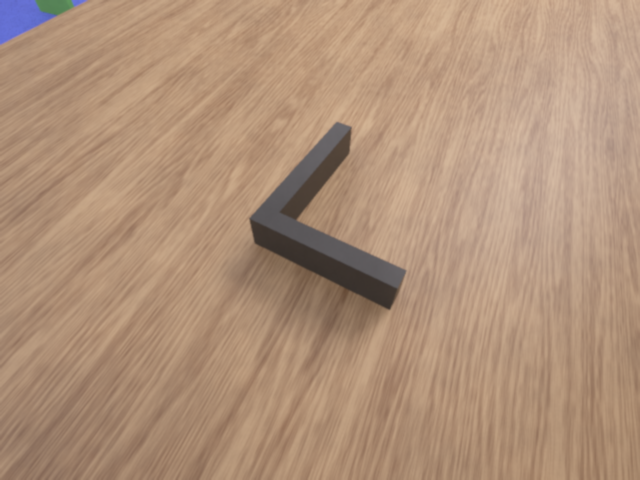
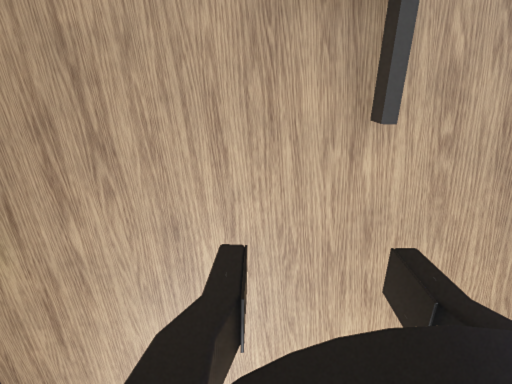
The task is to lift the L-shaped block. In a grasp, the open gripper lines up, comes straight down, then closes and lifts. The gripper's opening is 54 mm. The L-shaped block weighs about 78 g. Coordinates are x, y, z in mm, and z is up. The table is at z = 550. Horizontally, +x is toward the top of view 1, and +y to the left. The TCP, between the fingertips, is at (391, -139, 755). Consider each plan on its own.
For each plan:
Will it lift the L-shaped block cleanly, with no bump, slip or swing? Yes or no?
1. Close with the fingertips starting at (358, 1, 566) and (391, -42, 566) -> No
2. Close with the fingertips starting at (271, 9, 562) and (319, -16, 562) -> Yes
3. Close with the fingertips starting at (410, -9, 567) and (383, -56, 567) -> Yes
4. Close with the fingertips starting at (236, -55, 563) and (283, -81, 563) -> Yes
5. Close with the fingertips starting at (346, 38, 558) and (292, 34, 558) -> No
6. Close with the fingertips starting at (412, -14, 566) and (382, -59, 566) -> Yes
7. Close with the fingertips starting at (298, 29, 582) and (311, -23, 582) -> No
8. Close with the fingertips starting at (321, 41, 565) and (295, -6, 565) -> No
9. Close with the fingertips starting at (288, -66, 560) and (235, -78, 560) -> No
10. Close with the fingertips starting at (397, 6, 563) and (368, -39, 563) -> Yes
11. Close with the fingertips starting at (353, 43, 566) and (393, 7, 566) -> No
